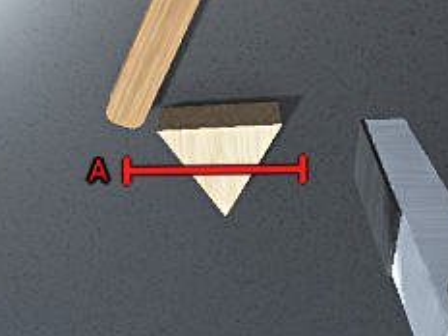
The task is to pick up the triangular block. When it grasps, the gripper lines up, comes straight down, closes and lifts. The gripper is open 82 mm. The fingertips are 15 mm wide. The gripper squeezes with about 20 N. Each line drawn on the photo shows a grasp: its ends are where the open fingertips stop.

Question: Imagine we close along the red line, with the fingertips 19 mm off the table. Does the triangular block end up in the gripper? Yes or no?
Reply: No
